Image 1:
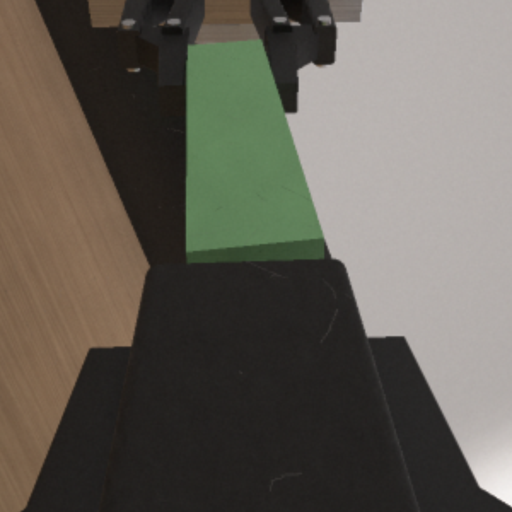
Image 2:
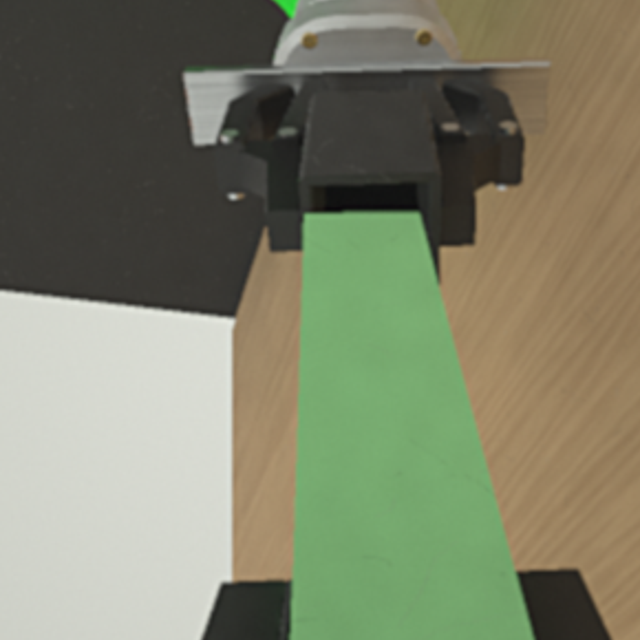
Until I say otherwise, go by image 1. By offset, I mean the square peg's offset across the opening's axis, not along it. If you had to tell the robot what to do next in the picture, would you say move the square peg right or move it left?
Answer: I'd say move it left.
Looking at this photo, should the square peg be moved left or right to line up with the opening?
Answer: It should be moved left.
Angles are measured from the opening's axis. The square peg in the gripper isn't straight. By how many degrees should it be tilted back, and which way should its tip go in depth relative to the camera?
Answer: 5°, tip toward the camera
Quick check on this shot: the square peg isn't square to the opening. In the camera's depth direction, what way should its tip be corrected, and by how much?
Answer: Toward the camera, 5°
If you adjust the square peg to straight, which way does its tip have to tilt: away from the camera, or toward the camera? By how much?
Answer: Toward the camera, 5 degrees
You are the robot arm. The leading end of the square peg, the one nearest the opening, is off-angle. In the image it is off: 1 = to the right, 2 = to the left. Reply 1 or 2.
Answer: 1
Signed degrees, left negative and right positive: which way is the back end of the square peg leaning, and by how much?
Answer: -3°
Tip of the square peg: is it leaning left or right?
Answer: Right.
